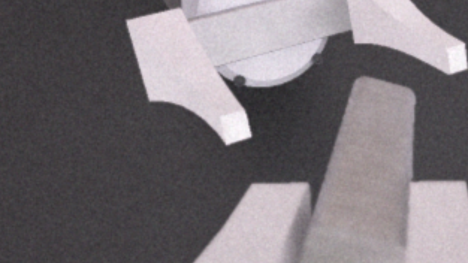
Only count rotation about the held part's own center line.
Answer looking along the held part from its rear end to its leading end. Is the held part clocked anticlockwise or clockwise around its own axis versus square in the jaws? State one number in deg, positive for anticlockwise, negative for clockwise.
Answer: -16.5

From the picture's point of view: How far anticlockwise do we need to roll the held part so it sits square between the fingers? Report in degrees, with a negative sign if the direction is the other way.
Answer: 16.5

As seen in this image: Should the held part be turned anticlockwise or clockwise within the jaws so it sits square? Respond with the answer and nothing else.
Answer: anticlockwise
